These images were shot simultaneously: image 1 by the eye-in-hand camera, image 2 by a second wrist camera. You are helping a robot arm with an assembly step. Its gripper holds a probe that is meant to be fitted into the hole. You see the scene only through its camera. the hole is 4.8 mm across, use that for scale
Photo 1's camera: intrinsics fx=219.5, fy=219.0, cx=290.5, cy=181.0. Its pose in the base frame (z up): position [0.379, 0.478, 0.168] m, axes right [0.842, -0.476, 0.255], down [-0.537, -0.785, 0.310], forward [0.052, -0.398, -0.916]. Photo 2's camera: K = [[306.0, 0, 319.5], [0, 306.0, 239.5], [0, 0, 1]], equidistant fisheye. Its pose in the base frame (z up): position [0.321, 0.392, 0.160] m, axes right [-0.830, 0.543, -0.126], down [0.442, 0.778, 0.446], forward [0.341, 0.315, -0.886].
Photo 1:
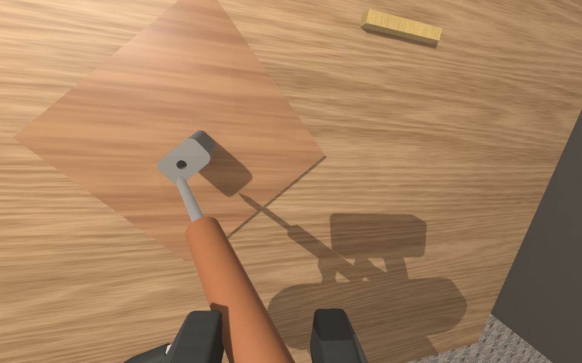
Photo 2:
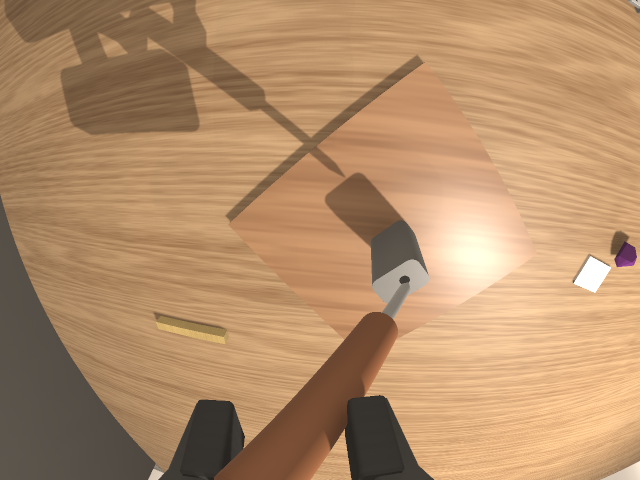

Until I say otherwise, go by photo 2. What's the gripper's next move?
Tilt the probe's back end 15° right and 19° away from the camera, pivoting on its leading end. Shift the probe 1 mm left and 4 mm away from the camera. Then push it straight in.
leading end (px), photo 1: (178, 176)
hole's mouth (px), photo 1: (181, 164)
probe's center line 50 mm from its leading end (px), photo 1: (209, 245)
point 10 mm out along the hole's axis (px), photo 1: (177, 170)
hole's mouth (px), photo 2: (404, 280)
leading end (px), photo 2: (408, 283)
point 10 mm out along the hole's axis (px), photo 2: (407, 293)
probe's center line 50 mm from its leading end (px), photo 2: (369, 343)
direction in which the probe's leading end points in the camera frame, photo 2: [0.46, -0.20, 0.87]
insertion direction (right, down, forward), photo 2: [0.13, -0.45, 0.89]
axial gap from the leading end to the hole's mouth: 8 mm
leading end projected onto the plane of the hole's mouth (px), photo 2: (406, 273)
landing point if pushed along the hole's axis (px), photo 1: (182, 171)
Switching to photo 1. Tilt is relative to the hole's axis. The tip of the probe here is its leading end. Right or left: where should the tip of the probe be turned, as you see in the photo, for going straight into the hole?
right
